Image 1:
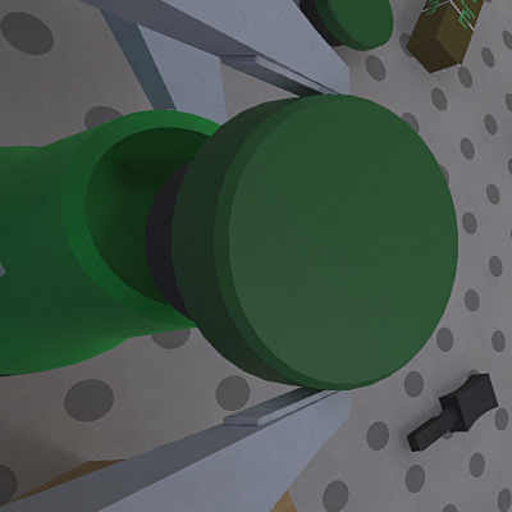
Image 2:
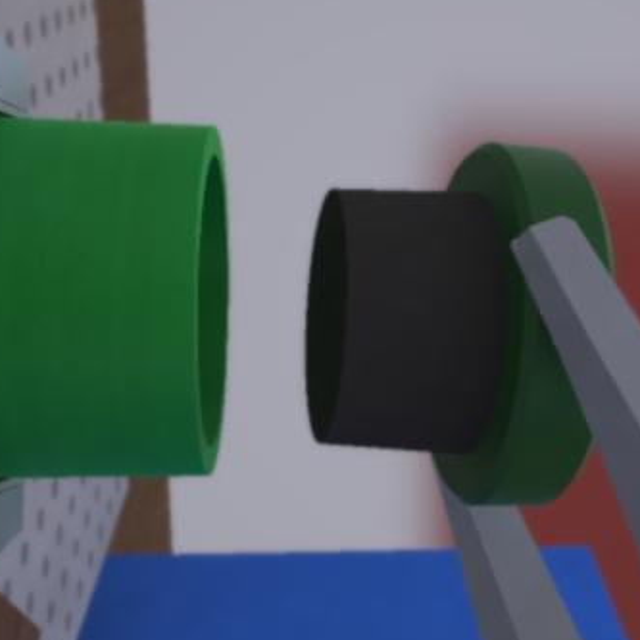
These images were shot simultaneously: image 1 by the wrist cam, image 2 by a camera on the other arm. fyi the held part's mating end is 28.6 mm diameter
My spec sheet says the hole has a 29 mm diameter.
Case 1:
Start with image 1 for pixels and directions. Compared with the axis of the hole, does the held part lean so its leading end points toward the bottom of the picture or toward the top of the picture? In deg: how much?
9° up

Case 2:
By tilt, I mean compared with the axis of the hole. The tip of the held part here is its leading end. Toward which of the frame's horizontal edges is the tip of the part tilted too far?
Toward the top edge

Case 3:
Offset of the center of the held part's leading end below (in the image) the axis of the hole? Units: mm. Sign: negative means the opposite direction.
5

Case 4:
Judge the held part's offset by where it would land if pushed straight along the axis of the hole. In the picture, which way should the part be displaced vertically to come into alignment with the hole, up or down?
Up
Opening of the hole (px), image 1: (193, 218)
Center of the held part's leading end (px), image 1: (242, 242)
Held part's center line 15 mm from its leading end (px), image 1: (312, 242)
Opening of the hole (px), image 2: (214, 301)
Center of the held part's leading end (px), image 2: (323, 315)
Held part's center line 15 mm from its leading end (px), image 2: (457, 322)
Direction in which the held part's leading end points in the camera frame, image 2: [-0.95, -0.05, -0.29]
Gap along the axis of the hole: 11 mm
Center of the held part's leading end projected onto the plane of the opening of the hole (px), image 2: (219, 314)
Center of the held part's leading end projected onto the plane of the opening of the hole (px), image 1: (197, 252)
